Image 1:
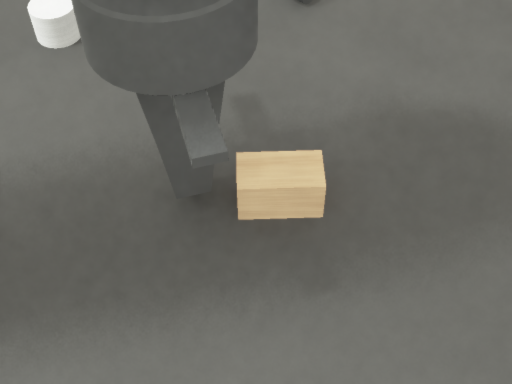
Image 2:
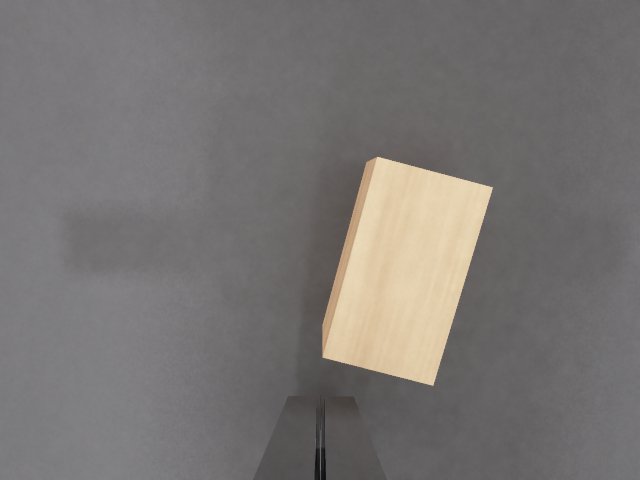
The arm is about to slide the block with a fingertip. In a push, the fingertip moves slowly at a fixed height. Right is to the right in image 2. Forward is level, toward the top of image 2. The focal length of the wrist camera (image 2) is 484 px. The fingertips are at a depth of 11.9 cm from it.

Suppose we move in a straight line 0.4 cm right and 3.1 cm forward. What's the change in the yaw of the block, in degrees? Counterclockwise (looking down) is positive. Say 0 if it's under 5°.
-10

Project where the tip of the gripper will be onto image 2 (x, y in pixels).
[339, 306]

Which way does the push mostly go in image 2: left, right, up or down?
up
